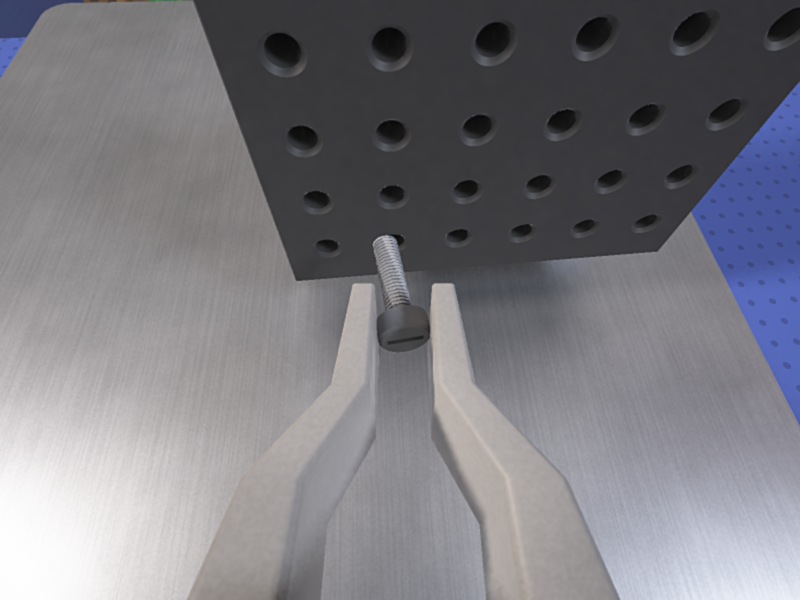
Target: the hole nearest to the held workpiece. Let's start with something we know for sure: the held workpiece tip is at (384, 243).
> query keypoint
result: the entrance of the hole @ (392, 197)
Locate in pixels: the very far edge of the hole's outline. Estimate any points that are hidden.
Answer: (393, 206)
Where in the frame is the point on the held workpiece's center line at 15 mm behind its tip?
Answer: (395, 293)
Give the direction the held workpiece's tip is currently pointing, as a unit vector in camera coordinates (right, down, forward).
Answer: [-0.18, -0.81, 0.56]
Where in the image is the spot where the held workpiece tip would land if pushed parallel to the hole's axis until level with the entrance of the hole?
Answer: (381, 206)
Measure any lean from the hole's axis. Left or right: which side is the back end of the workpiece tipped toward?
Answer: Right
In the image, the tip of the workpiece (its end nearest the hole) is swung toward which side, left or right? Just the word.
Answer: left
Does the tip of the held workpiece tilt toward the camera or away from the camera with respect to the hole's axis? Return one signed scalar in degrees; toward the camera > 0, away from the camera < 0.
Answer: -4
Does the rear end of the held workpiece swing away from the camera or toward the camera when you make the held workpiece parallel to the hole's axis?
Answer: Away
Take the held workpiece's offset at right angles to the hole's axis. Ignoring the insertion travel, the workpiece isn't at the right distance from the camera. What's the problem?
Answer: It's too far from the camera.
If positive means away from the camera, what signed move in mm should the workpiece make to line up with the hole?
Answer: -2.9 mm
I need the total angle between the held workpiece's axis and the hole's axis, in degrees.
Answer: 6
